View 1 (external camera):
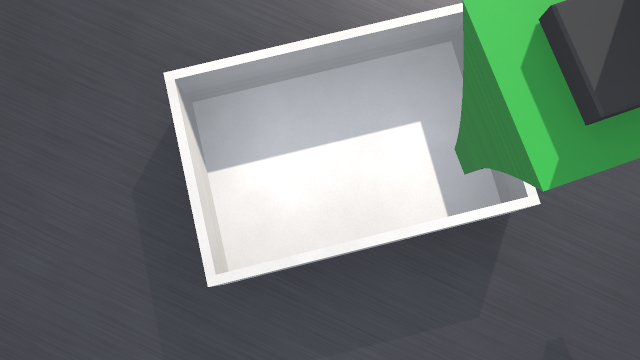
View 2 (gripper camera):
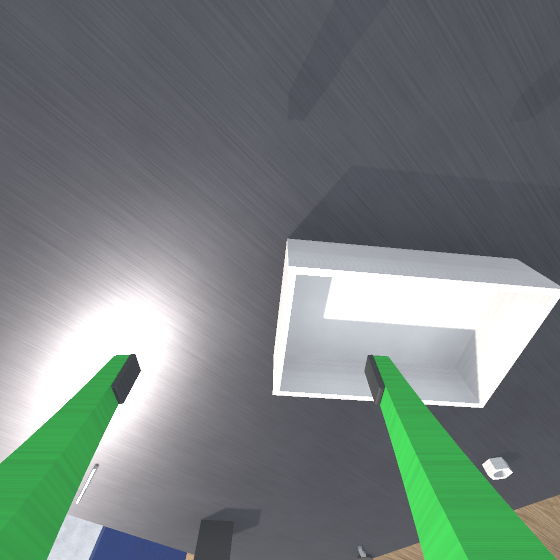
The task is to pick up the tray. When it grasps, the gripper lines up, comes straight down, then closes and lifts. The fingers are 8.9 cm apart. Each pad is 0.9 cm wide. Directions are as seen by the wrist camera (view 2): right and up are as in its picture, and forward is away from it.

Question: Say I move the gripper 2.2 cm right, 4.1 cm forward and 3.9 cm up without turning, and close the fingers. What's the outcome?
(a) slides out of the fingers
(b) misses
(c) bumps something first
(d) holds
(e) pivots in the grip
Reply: c
